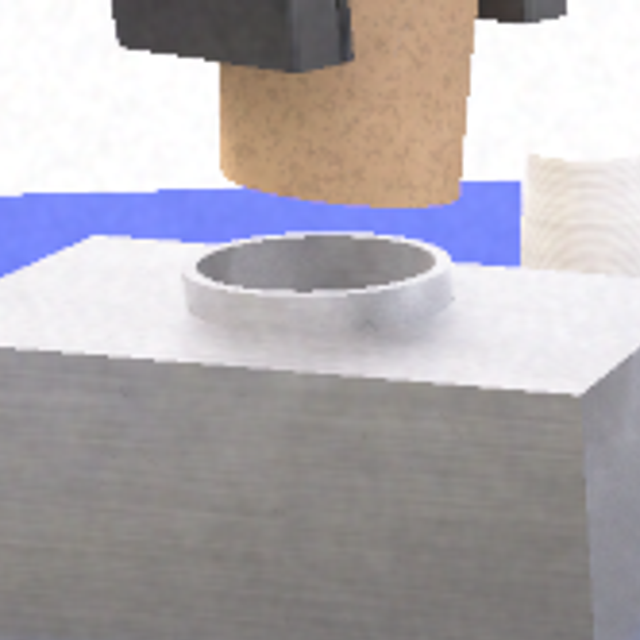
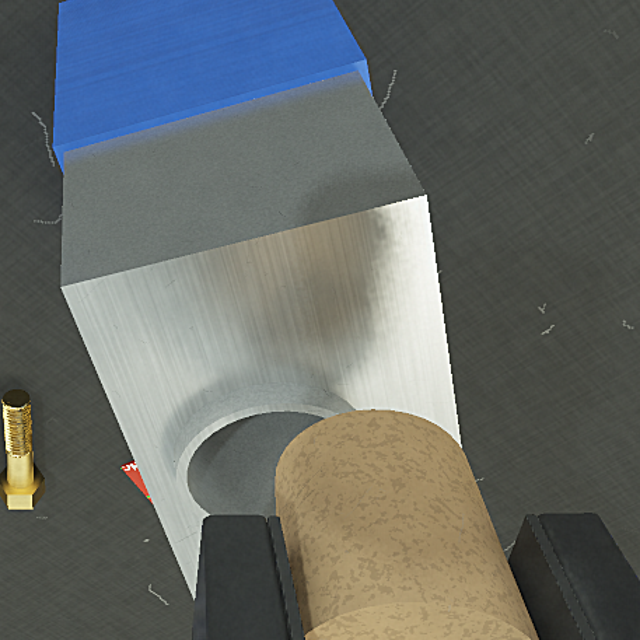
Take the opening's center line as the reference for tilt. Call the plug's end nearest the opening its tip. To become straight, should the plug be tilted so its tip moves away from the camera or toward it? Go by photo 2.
It should be tilted so its tip moves toward the camera.
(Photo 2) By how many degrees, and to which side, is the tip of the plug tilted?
5° to the right
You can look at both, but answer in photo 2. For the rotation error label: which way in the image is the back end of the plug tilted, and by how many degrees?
Left, 5°
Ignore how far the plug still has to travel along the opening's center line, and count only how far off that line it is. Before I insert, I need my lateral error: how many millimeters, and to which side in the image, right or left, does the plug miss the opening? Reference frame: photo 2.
12.5 mm, right
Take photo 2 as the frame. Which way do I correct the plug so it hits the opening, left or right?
left
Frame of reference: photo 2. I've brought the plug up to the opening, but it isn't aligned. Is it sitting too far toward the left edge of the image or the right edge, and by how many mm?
The right edge, 12.5 mm
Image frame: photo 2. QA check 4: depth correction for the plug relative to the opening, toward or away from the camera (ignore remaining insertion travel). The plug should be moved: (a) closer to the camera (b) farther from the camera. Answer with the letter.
b
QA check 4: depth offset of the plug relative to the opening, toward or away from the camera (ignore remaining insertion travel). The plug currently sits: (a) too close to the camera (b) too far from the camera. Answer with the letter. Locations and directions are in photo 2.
a
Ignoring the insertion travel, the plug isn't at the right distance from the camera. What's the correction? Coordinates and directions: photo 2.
Move it farther from the camera.
